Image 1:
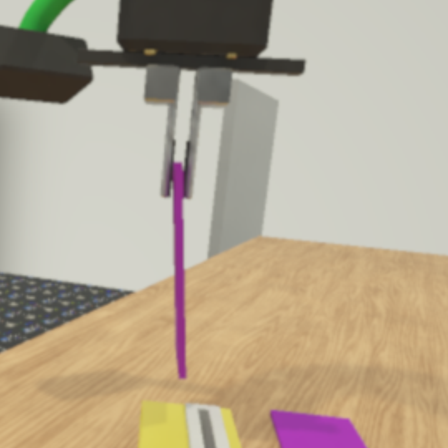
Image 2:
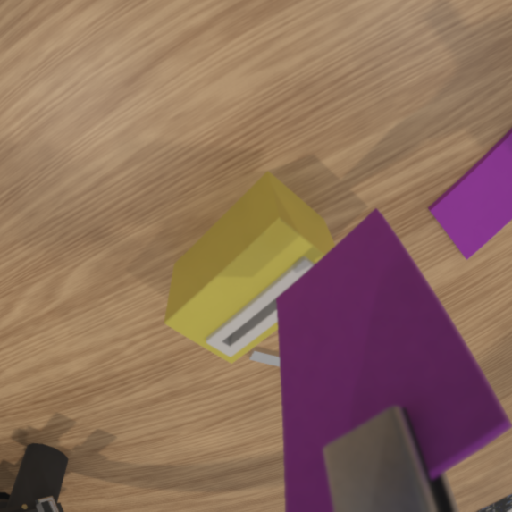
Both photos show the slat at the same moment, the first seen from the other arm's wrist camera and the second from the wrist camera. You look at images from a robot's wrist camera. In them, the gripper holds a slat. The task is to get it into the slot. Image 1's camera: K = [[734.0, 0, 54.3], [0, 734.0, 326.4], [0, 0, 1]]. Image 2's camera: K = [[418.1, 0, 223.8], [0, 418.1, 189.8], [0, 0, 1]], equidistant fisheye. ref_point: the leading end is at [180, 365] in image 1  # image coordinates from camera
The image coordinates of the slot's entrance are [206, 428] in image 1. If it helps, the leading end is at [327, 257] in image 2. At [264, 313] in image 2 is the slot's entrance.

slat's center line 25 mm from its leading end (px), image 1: [179, 313]
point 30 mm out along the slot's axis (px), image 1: [214, 361]
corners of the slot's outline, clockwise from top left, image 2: [221, 342], [304, 274], [312, 280], [229, 346]
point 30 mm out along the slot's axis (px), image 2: [270, 364]
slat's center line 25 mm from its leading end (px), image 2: [339, 295]
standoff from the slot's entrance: 14.8 mm
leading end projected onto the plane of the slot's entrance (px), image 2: [319, 236]
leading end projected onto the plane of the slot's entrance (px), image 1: [177, 394]

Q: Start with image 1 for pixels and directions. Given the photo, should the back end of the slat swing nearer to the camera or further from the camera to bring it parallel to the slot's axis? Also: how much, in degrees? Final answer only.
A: 1° nearer

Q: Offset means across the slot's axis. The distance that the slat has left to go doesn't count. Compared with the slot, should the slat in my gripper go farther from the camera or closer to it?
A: It should go closer to the camera.

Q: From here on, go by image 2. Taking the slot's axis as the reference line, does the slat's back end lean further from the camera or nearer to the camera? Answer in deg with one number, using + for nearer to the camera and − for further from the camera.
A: 6

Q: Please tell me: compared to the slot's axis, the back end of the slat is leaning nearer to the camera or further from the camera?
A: nearer
